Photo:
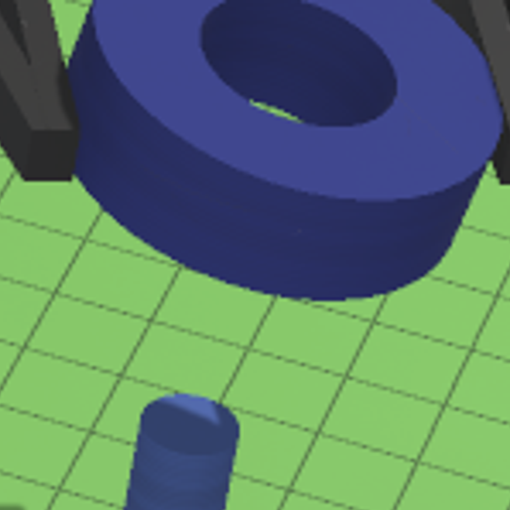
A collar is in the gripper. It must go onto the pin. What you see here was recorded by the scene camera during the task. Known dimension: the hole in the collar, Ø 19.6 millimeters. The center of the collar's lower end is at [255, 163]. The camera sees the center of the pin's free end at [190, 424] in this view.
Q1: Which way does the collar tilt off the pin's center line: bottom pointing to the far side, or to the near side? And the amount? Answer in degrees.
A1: Far side, 1°
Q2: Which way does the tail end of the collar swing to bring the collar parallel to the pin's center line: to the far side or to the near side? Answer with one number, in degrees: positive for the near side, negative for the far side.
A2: -1
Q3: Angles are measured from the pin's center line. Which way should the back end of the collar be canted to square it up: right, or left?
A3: It should be canted left.
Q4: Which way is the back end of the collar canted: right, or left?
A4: It's canted right.
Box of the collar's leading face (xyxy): [54, 28, 456, 303]
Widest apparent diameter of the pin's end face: 101 px
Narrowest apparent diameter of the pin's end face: 60 px
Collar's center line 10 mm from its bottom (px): [289, 82]
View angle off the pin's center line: 53°
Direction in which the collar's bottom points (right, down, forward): [-0.22, 0.68, 0.70]
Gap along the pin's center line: 32 mm
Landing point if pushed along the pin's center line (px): [204, 424]
